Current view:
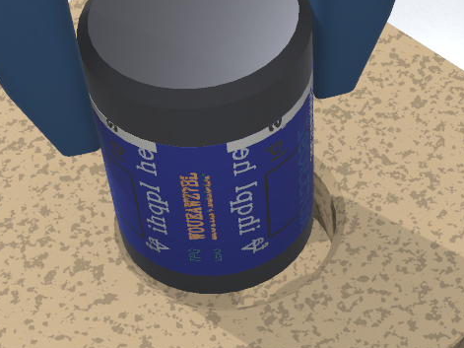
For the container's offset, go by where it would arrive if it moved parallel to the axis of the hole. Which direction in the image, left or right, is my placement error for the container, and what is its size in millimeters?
Left, 2.4 mm
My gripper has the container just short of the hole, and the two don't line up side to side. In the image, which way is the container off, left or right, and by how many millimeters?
Left, 2.4 mm
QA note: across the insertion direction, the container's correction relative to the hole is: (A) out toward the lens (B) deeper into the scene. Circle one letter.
B
